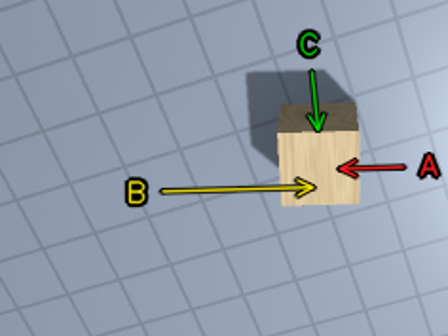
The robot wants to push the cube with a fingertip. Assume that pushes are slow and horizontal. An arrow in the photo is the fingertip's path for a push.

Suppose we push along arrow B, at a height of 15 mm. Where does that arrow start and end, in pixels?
From (162, 191) to (312, 187)

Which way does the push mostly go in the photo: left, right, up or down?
right

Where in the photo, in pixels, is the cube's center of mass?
(319, 153)

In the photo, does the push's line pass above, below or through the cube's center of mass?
Below it

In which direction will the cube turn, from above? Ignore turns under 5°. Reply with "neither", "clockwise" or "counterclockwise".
counterclockwise
